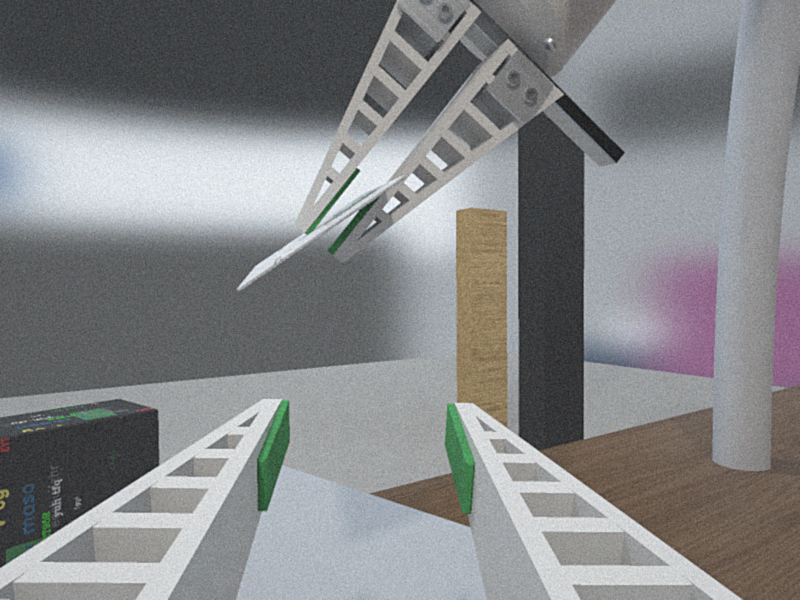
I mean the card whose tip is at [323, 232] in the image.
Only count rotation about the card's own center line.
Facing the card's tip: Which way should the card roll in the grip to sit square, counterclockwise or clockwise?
counterclockwise

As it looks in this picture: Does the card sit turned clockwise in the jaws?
yes
